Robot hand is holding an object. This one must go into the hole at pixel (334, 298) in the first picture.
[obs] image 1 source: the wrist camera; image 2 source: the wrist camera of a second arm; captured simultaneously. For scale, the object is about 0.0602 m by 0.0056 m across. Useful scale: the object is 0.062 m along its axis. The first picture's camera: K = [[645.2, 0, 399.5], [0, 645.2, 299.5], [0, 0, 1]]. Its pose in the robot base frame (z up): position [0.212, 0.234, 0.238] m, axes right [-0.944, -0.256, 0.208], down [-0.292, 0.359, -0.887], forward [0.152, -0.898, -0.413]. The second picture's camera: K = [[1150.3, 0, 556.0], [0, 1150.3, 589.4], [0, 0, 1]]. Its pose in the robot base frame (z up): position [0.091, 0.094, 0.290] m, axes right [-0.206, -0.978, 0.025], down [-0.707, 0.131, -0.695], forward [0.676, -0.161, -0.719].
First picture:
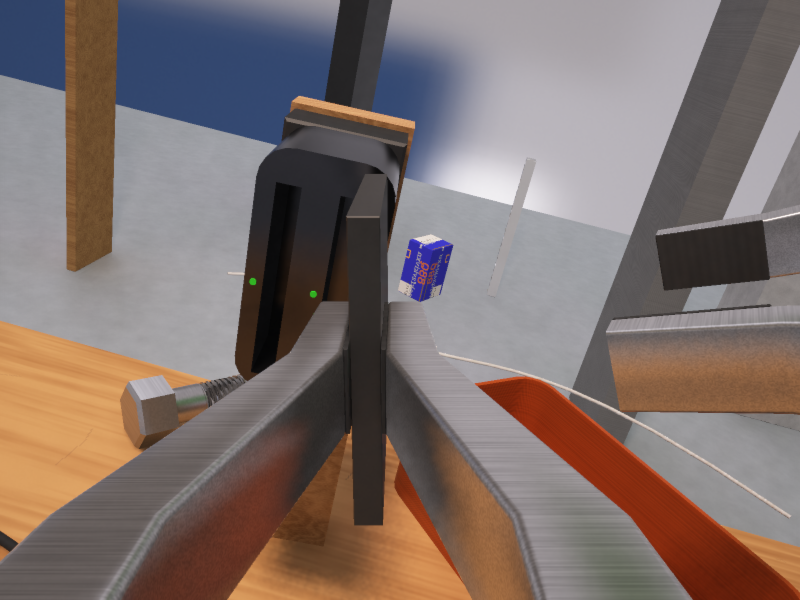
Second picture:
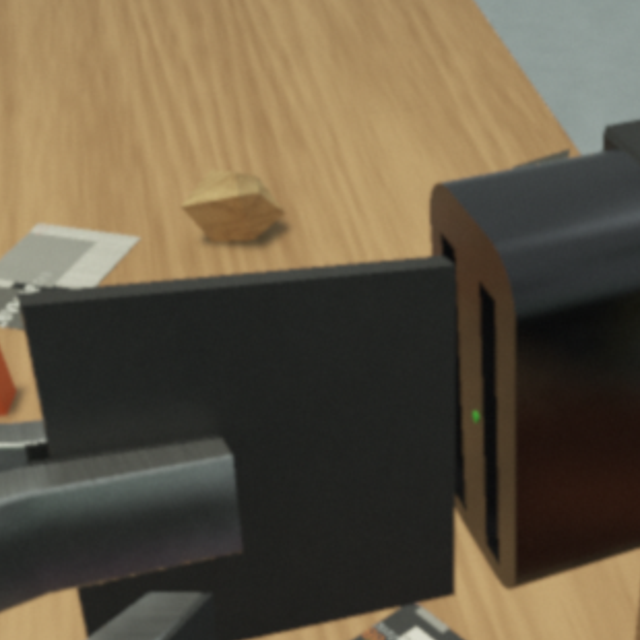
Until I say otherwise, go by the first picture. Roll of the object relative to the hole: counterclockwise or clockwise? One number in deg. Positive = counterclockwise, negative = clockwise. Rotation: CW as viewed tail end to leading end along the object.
12.1
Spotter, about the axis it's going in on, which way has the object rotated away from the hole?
Counterclockwise
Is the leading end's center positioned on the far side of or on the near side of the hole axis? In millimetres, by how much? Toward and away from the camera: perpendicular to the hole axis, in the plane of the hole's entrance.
near side, 12.1 mm
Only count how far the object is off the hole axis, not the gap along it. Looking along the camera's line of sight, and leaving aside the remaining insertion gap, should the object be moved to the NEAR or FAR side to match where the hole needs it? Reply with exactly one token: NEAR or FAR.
FAR
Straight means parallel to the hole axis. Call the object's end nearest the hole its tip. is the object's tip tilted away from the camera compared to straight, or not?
yes
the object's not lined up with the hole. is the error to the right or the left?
to the right
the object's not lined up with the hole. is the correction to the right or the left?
to the left
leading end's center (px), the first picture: (377, 286)
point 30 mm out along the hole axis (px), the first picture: (320, 347)
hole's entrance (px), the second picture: (490, 436)
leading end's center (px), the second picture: (449, 437)
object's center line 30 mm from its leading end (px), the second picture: (274, 464)
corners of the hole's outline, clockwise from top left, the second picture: (479, 280), (495, 301), (499, 565), (485, 543)
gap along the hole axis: 12.1 mm
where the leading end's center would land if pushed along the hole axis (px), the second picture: (514, 419)
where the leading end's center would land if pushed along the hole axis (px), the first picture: (380, 269)
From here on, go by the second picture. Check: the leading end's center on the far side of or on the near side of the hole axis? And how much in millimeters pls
near side, 16.3 mm
